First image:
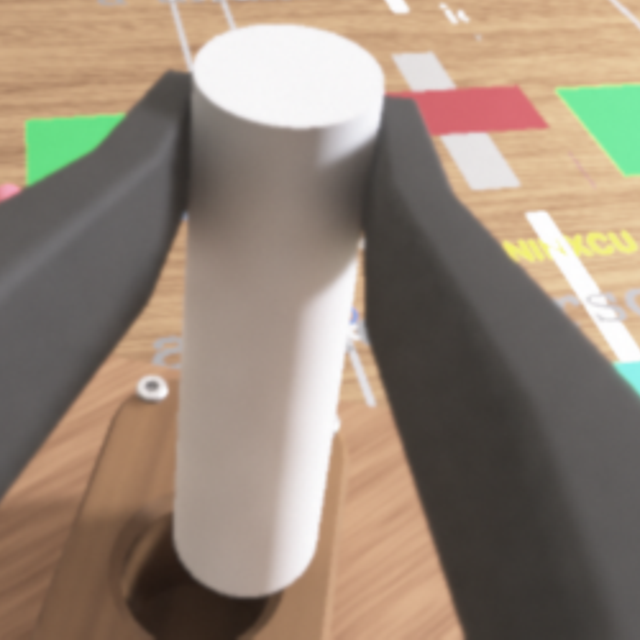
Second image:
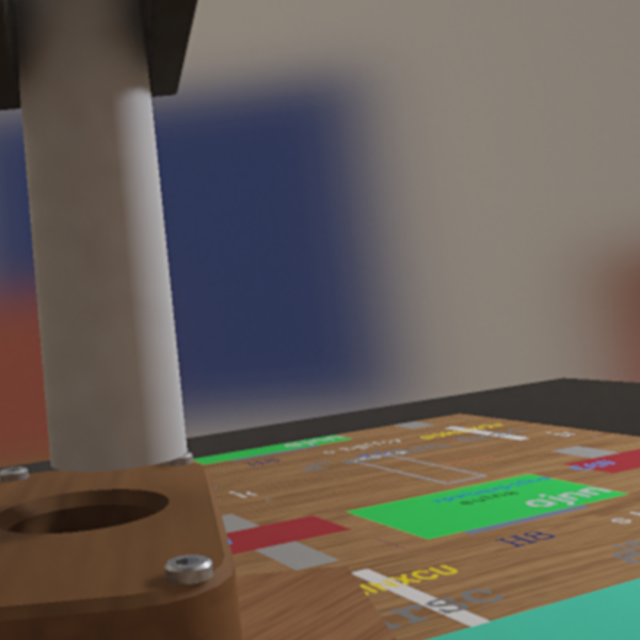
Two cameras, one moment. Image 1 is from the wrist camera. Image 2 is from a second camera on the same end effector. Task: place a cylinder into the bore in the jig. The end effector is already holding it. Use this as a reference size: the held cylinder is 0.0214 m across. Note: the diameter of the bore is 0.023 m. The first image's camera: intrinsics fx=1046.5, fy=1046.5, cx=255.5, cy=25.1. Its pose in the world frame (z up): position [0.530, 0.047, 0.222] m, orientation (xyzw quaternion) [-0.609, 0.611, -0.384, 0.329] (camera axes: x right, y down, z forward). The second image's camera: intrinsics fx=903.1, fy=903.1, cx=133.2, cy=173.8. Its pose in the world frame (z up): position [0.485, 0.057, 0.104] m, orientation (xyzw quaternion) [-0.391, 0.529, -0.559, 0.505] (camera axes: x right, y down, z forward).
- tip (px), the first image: (244, 528)
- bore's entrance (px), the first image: (197, 566)
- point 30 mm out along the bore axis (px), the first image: (206, 431)
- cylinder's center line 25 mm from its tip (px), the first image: (255, 413)
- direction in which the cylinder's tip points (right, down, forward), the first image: [-0.07, 0.87, 0.49]
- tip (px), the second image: (119, 457)
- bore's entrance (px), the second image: (81, 509)
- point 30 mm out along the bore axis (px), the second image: (64, 312)
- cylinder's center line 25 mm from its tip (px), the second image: (104, 297)
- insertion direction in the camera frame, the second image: [0.10, 0.99, -0.13]
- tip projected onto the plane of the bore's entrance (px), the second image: (123, 501)
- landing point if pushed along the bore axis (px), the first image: (242, 555)

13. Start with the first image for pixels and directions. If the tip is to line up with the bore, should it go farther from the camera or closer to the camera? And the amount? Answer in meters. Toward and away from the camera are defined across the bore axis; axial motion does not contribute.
0.0023 m closer

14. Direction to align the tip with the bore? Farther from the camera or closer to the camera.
closer

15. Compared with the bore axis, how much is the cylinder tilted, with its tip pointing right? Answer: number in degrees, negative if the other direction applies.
0

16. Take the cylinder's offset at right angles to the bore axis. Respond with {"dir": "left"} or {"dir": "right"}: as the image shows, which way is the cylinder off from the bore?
{"dir": "right"}

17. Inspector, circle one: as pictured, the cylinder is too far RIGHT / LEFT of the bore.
Right
